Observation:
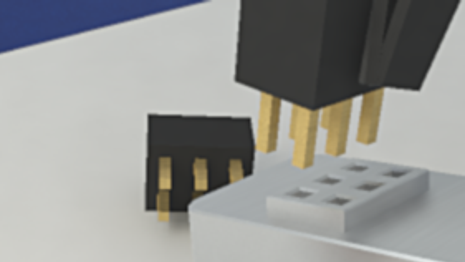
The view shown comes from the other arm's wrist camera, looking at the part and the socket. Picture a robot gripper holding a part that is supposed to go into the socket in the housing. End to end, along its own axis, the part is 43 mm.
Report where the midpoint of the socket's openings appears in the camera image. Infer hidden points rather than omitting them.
(348, 182)
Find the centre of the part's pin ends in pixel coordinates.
(316, 145)
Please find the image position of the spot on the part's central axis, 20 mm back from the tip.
(326, 65)
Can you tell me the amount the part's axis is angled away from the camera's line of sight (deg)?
69°
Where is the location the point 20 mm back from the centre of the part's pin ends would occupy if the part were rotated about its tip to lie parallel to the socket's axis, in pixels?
(313, 62)
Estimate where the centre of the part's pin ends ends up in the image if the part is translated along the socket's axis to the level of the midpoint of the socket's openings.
(318, 197)
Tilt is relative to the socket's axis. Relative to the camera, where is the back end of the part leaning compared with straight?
Toward the camera
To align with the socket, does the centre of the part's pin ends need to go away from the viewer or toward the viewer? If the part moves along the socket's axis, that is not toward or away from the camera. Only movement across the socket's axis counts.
Away
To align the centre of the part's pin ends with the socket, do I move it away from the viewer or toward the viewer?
Away
